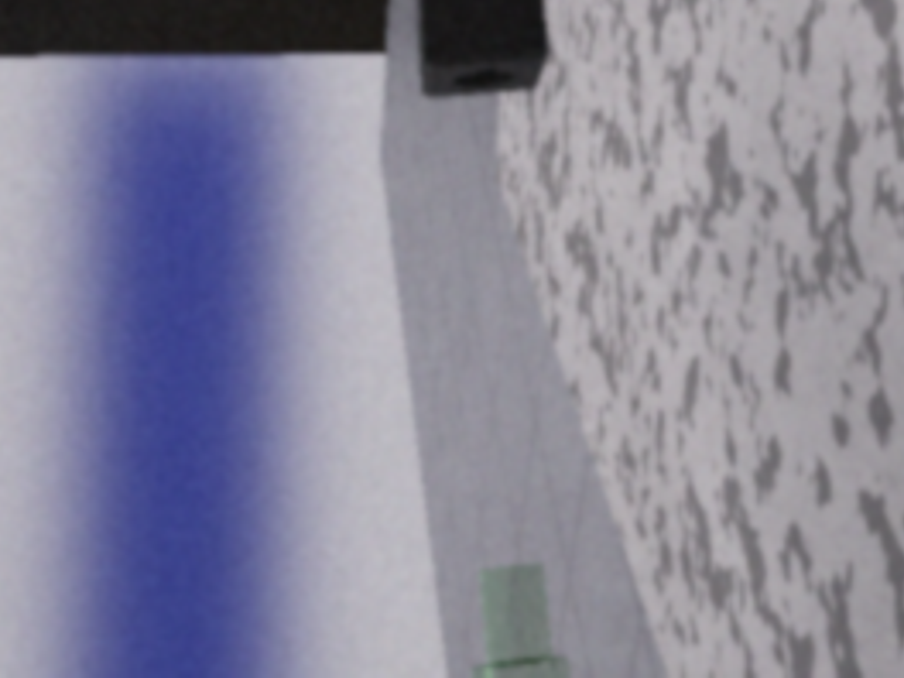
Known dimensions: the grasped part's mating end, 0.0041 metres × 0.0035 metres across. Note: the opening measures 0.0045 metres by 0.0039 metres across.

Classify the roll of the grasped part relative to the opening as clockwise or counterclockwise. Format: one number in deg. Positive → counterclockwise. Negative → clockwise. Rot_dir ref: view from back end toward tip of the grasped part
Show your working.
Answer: Across its tip, its midline runs from (483, 569) to (539, 563)
Matched to the opening, that would run from (479, 569) to (543, 563)
So it's rolled about 25° clockwise
Answer: -25
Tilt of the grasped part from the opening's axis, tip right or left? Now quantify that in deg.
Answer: 0 deg
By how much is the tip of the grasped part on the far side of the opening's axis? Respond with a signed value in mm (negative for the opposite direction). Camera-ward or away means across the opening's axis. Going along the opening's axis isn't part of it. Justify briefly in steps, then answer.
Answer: Tip at (511, 566), opening at (484, 79)
Gap along the axis ≈ 27.9 mm
Pushed straight in, it lands at (465, 69)
Its miss has a component of 12.0 px towards the camera
Scale that way ≈ 3.96 px/mm
Offset = 12.0 / 3.96 = 3.0 mm
Answer: -3.0
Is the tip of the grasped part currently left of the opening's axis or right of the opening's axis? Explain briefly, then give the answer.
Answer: Tip at (511, 566), opening at (484, 79)
Gap along the axis ≈ 27.9 mm
Pushed straight in, it lands at (465, 69)
Its miss has a component of 17.7 px left
Scale that way ≈ 16.25 px/mm
Offset = 17.7 / 16.25 = 1.1 mm
Answer: left
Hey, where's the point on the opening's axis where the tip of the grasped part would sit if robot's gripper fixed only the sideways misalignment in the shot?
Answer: (530, 563)
